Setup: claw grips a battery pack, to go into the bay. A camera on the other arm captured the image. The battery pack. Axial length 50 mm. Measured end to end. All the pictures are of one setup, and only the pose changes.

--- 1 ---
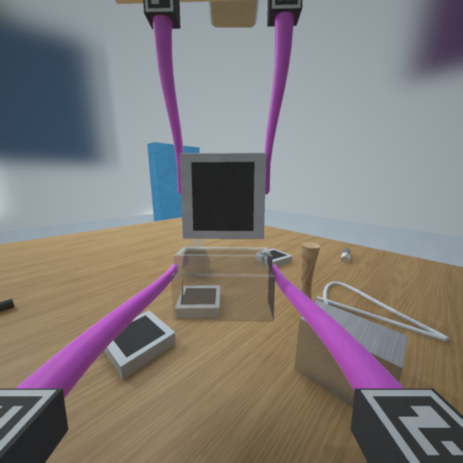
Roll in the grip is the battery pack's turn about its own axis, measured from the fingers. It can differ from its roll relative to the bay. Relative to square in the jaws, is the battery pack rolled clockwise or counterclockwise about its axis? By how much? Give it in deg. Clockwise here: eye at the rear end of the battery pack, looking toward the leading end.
0.0°
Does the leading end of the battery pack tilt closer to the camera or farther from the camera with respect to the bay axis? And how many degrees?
0.0°
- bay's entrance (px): (224, 251)

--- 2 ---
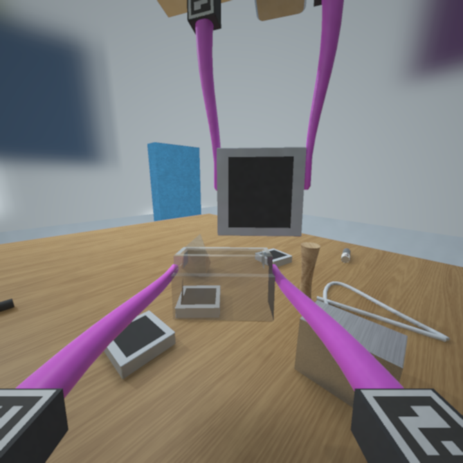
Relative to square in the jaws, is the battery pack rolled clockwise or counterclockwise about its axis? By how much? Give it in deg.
counterclockwise, 12.4°
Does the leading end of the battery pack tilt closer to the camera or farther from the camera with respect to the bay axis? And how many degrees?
farther, 0.4°
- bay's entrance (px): (224, 251)

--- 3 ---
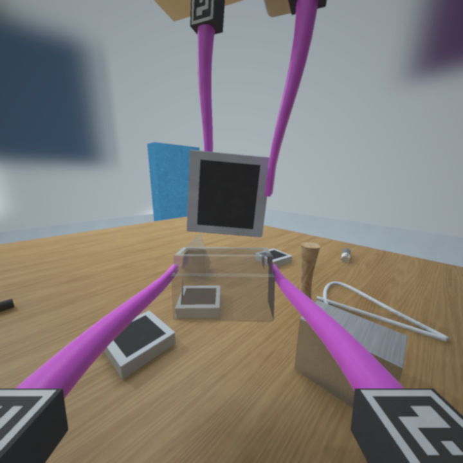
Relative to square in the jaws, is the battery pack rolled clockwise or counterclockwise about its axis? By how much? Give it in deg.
counterclockwise, 26.7°
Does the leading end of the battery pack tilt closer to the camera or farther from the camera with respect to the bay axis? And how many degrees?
farther, 4.2°
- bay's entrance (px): (224, 251)
